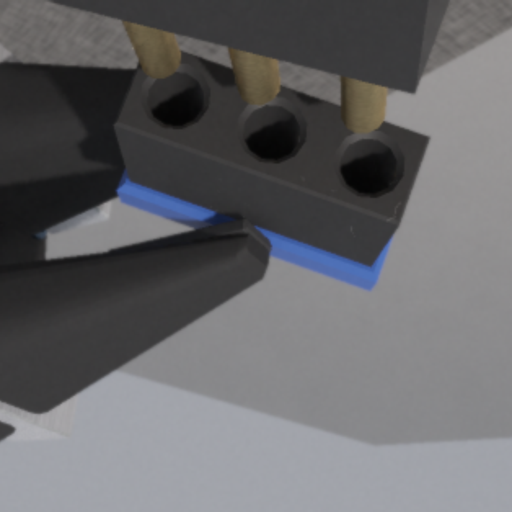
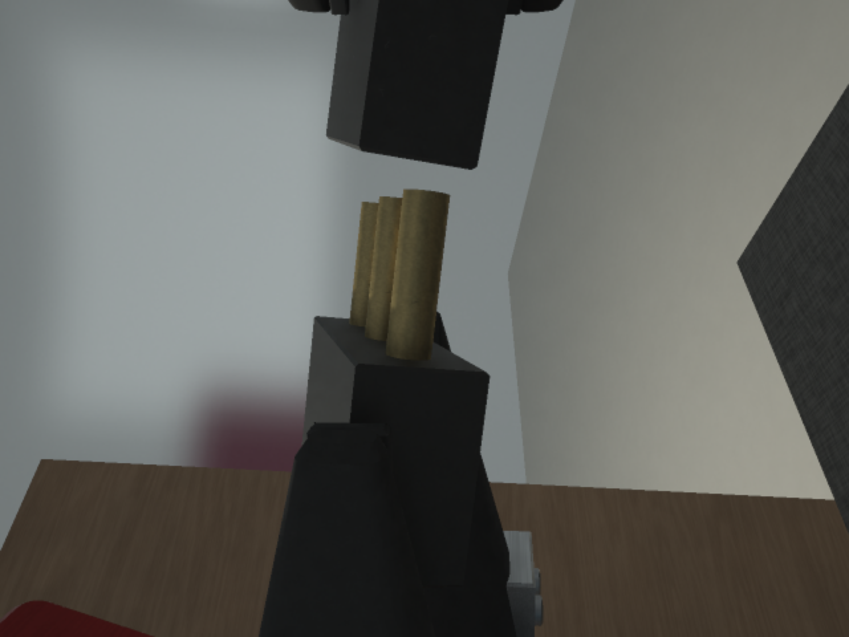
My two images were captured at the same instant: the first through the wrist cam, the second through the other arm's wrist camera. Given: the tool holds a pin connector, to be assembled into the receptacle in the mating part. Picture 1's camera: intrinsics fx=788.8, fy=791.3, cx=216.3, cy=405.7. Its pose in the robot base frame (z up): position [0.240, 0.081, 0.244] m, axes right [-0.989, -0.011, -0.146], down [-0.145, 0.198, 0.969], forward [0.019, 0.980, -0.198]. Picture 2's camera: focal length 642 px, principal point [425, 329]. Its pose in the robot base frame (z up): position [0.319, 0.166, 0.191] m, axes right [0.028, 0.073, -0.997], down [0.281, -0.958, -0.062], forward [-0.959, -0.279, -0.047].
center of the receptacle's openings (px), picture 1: [272, 129]
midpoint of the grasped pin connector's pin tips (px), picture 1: [259, 85]
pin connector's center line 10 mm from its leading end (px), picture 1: [247, 27]
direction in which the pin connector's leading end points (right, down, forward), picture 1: [0.16, 0.17, 0.97]
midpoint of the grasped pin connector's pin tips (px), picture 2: [399, 199]
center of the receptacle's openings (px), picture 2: [386, 151]
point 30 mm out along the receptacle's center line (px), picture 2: [351, 386]
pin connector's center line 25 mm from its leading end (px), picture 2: [376, 407]
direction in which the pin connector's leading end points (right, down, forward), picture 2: [0.11, -0.99, -0.11]
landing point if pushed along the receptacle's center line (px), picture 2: [406, 155]
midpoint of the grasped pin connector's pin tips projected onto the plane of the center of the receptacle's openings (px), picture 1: [257, 107]
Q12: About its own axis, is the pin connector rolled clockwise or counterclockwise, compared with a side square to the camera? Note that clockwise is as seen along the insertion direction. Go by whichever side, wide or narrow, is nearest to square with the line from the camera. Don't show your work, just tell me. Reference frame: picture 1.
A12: clockwise
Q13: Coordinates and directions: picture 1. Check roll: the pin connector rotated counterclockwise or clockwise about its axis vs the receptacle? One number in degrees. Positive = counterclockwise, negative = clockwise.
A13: -1
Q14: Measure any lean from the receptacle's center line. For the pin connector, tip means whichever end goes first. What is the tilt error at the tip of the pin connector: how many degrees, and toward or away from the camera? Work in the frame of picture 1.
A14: 3° toward the camera
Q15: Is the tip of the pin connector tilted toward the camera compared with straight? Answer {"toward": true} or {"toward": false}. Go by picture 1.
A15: {"toward": true}
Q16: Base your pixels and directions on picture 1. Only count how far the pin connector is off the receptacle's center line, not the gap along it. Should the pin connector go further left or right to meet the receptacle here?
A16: right
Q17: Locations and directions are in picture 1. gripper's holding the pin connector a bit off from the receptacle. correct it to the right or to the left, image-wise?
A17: to the right
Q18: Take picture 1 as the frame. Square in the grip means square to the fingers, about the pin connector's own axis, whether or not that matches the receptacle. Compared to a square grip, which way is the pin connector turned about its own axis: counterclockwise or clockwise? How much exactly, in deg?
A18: clockwise, 21 degrees
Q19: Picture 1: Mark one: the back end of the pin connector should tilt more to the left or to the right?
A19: right
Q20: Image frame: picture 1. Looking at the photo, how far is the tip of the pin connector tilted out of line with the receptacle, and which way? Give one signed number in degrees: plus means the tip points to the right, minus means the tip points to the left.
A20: 10°
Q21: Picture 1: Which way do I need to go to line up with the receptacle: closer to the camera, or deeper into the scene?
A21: Closer to the camera.
